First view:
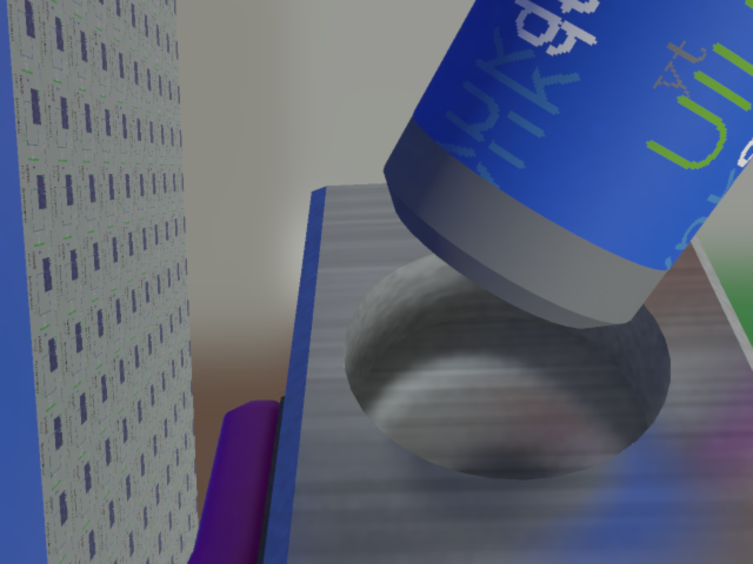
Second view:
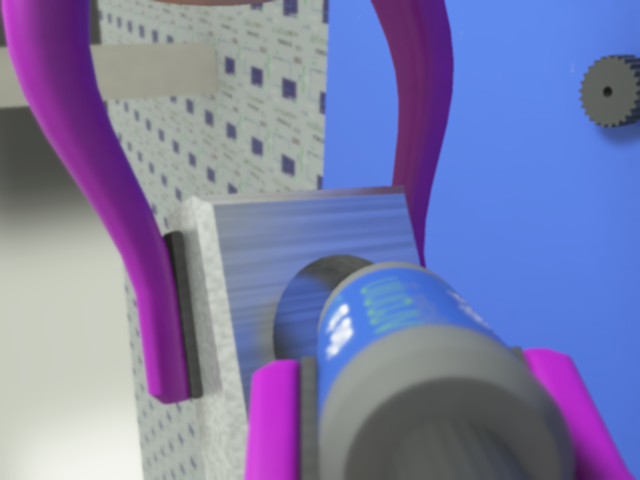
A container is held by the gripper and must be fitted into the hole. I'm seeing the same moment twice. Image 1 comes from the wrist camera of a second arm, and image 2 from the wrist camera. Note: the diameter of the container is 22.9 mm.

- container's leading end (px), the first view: (494, 256)
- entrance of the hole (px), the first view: (502, 343)
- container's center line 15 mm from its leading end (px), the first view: (601, 91)
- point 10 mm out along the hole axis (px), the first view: (509, 257)
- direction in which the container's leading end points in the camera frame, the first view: [-0.47, 0.81, 0.34]
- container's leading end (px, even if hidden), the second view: (391, 331)
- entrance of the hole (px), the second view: (350, 338)
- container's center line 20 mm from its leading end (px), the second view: (409, 377)
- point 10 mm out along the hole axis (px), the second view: (384, 333)
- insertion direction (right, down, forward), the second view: [-0.49, 0.21, 0.84]
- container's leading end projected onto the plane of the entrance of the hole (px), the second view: (356, 337)
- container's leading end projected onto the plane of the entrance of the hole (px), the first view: (489, 344)
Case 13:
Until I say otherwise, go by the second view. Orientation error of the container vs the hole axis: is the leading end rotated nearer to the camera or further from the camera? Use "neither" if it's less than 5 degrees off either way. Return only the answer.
further
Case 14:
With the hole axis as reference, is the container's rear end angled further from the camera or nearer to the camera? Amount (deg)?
32 degrees nearer
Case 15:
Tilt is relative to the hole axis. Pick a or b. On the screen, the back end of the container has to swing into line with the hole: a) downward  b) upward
b
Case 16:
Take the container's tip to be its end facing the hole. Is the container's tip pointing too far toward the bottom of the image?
No
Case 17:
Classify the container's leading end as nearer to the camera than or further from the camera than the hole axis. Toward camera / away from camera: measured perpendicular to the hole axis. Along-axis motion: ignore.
further
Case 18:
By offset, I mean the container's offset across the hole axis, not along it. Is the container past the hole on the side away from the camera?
Yes
